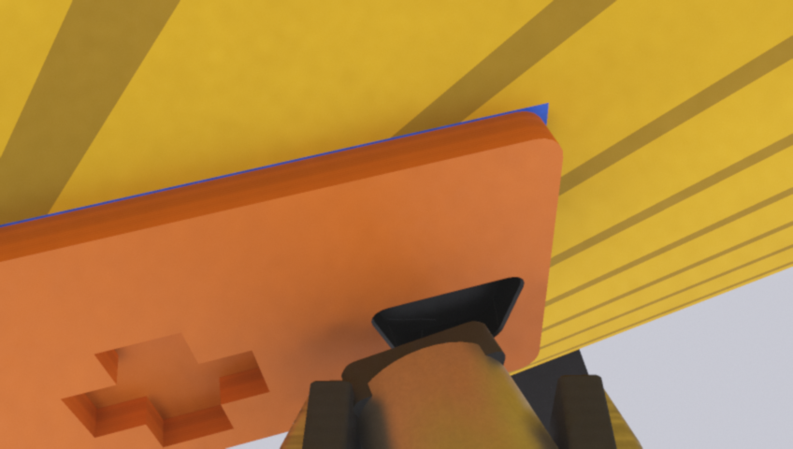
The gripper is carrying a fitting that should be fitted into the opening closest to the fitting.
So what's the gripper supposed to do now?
Swing the fitting's back end 7° left and 11° away from the camera, pivoting on its leading end. Shift the fitting 9.4 mm right. Then guide it straight in.
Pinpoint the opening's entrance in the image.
(449, 323)
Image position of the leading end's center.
(417, 372)
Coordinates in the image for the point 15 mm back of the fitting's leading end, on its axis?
(446, 429)
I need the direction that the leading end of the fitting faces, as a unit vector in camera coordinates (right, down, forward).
[-0.31, -0.50, 0.81]
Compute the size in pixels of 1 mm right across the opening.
4.9
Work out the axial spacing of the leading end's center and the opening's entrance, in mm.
8.7 mm
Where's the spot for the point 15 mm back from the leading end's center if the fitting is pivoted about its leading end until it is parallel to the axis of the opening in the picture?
(439, 441)
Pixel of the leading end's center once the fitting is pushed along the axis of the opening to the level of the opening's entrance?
(406, 337)
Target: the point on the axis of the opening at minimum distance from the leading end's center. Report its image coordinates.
(463, 357)
